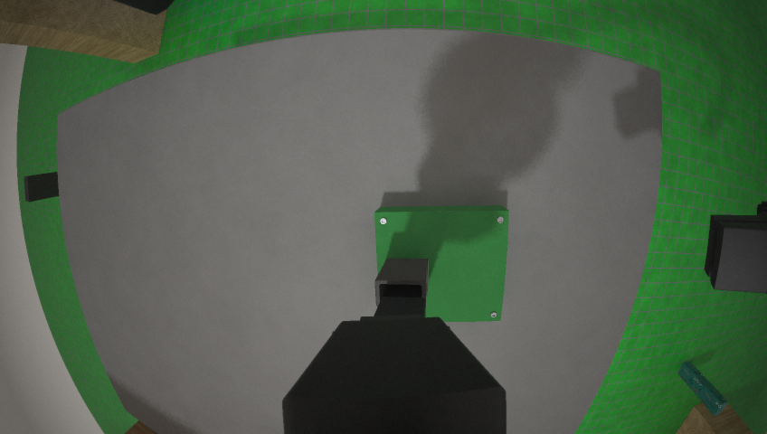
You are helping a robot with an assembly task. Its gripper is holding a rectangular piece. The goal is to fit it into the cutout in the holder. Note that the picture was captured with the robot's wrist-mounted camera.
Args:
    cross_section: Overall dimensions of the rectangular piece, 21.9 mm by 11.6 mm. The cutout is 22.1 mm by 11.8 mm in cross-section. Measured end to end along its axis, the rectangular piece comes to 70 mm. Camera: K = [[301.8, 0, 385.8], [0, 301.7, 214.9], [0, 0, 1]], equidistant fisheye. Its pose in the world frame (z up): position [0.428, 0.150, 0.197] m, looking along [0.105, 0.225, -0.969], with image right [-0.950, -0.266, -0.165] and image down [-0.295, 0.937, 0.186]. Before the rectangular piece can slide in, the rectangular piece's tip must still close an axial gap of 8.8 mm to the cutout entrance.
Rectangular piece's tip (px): [403, 307]
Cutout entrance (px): [400, 294]
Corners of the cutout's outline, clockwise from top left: [378, 283], [421, 284], [421, 305], [380, 304]
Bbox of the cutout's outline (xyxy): [378, 283, 421, 305]
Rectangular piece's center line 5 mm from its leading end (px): [402, 312]
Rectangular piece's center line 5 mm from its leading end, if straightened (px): [402, 312]
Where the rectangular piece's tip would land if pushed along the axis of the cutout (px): [405, 299]
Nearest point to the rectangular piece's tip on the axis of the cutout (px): [398, 302]
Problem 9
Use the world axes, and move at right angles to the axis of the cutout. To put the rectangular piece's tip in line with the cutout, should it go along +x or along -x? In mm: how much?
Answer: +x, 3.3 mm
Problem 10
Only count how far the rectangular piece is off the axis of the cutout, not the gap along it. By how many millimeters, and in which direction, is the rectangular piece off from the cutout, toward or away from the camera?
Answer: 2.1 mm away from the camera
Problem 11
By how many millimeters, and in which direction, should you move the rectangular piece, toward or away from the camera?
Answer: 2.1 mm toward the camera
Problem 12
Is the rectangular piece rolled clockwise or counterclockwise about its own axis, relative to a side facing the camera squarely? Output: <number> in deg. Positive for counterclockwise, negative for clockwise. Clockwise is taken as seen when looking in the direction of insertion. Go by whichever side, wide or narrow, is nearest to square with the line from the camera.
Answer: 14
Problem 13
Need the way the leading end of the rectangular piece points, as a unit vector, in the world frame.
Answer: [-0.01, 0.00, -1.00]
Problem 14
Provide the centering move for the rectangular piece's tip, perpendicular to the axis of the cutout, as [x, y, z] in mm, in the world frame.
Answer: [3.3, -1.9, 0.0]
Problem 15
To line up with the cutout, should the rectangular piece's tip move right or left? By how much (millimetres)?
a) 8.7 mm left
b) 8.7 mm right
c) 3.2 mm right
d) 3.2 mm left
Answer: d
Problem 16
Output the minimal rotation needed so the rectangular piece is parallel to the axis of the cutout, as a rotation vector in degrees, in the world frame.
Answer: [0, 0, 0]
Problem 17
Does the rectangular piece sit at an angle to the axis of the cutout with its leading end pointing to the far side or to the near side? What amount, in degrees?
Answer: 0°
